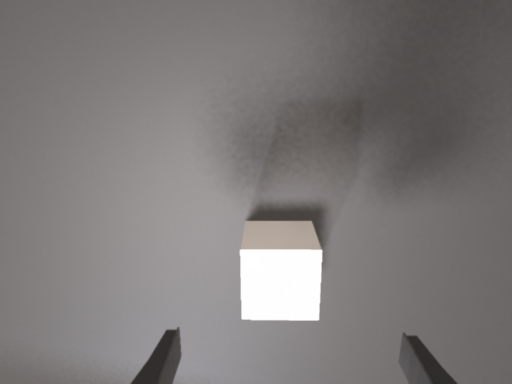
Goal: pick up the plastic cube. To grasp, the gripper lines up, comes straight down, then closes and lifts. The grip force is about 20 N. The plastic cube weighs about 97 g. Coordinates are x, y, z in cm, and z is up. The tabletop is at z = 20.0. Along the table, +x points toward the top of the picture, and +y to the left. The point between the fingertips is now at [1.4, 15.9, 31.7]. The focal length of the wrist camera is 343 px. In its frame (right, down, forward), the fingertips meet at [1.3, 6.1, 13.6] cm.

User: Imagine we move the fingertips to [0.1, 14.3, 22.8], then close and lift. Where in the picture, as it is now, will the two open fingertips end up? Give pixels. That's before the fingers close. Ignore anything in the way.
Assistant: [238, 265] and [371, 268]

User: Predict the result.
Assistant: It's held firmly, and lifts cleanly.
